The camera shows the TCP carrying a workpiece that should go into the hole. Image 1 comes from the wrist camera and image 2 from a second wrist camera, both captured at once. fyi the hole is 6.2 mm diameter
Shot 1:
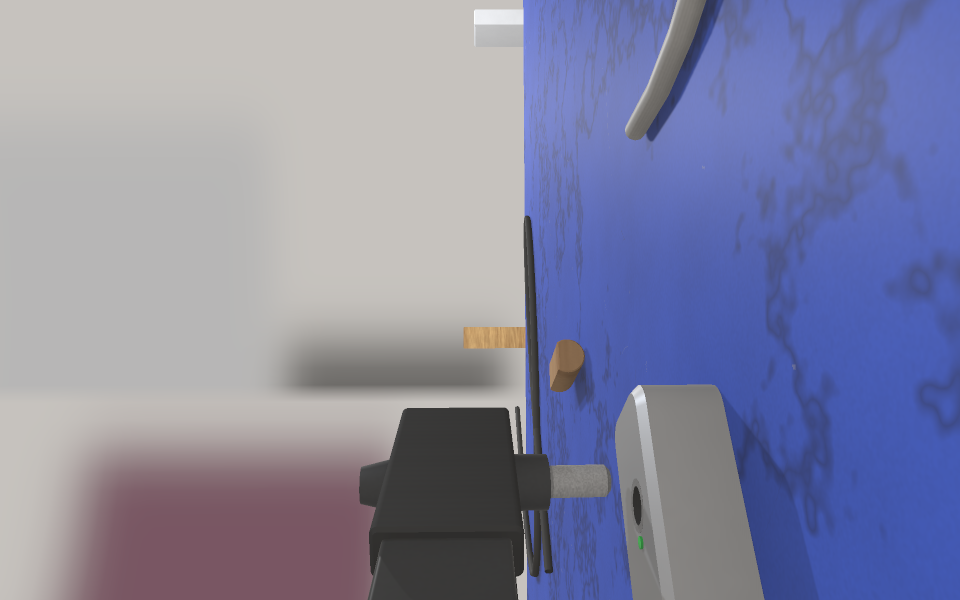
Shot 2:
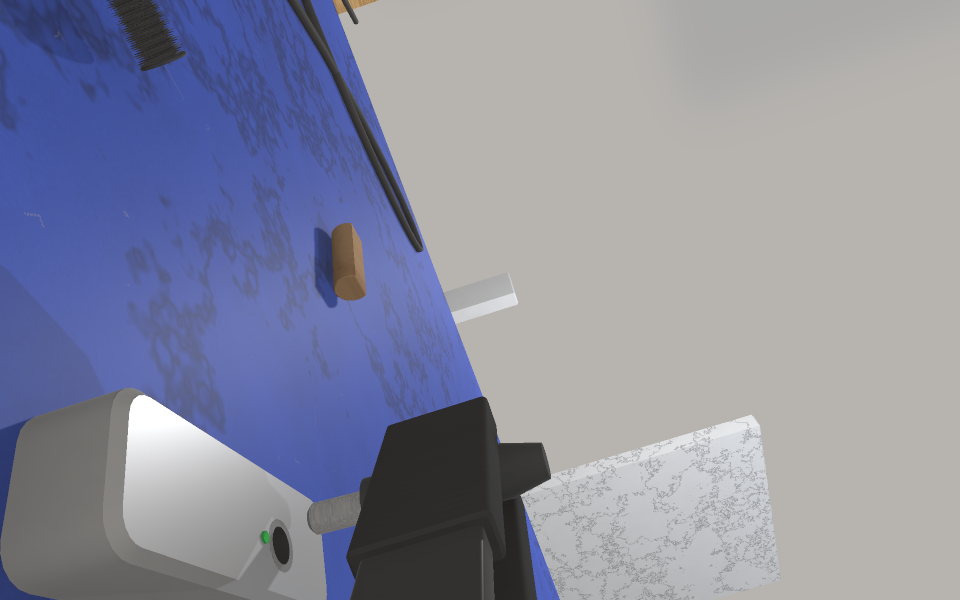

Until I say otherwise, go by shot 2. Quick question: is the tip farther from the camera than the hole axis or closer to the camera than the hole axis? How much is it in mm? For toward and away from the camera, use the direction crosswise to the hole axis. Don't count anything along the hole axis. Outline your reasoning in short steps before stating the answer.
Shot 2: tip at (311, 519), hole at (281, 545)
Shot 1: tip at (608, 480), hole at (637, 505)
Let g be the gap along the axis, d the offset away from shot 2's camera, and s the offset downward in shot 2
s ≈ -2.6 mm
In shot 2 it looks 5.8 mm out along the axis: 0.91 g + 0.4 d = 5.8
In shot 1 it looks -4.2 mm across the axis (down is positive): -0.82 d - 0.57 s = -4.2
Solving: g = 3.3 mm, d = 6.9 mm
Answer: 6.9 mm farther

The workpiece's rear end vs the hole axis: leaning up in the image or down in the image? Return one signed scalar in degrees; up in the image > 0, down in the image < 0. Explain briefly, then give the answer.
Tip at (311, 519)
30 mm back along its center line: (473, 478)
If it were straight, that would be at (473, 471)
The difference has a component of 7.4 px down in the image
At about 5.96 px/mm, that's 7.4 / 5.96 = 1.2 mm
Its rear end leans asin(1.2 / 30) = 2° that way, so its tip points up in the image
Answer: -2

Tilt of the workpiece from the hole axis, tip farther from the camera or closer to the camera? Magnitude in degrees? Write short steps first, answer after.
Tip at (311, 519)
30 mm back along its center line: (473, 478)
If it were straight, that would be at (473, 471)
The difference has a component of 1.2 px closer to the camera
At about 0.82 px/mm, that's 1.2 / 0.82 = 1.5 mm
Its rear end leans asin(1.5 / 30) = 3° that way, so its tip points farther from the camera
Answer: 3 degrees farther

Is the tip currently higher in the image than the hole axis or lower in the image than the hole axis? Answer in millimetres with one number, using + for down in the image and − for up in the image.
-2.6

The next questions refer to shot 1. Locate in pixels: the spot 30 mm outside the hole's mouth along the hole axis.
(454, 506)

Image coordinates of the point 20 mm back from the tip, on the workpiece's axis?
(494, 482)

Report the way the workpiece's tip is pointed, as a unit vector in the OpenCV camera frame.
[1.00, 0.00, 0.07]

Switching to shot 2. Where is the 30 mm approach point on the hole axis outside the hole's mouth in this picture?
(452, 494)

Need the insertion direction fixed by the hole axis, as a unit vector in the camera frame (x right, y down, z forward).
[-0.95, 0.30, 0.06]

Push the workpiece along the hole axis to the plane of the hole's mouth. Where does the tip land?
(294, 525)

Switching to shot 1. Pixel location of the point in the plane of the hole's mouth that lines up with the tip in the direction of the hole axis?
(627, 480)

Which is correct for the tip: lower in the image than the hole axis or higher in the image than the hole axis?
higher

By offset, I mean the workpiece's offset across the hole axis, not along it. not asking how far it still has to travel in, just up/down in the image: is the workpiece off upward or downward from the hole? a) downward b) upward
b
